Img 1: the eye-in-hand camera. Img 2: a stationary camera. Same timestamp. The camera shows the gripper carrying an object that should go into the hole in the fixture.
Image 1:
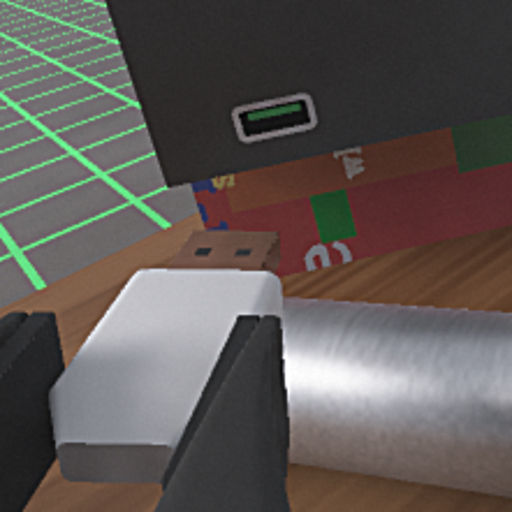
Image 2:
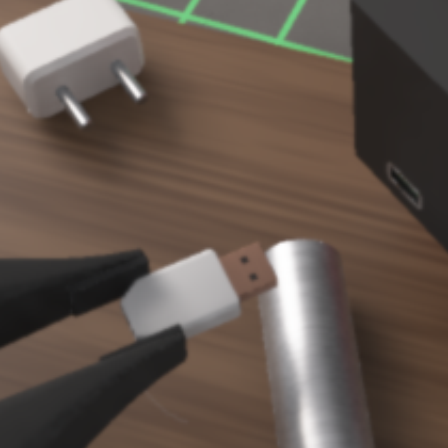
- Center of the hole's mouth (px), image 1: (274,117)
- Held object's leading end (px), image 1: (237,244)
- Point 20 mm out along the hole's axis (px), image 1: (263,161)
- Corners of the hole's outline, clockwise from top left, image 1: (237,112), (305,98), (311,123), (244,137)
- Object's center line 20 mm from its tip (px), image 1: (187,335)
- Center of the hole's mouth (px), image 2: (404,185)
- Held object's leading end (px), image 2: (268,263)
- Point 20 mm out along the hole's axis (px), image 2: (342,222)
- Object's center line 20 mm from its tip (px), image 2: (197,293)
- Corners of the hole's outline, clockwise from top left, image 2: (390,165), (418,195), (418,206), (390,176)
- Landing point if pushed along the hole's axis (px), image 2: (399,186)
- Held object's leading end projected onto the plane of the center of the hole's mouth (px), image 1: (267,131)

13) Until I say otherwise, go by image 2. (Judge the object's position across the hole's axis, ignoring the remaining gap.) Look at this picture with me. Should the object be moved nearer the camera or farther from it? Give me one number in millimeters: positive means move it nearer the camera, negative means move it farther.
+3.0 mm

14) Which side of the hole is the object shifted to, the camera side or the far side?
The far side, 3.0 mm.

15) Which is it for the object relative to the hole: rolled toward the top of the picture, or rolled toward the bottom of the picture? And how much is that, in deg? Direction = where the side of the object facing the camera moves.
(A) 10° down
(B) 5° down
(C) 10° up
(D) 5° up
A

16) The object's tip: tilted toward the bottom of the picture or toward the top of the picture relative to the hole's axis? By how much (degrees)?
8° down

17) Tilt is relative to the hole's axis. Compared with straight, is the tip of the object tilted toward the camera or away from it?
The tip is tilted 4° toward the camera.
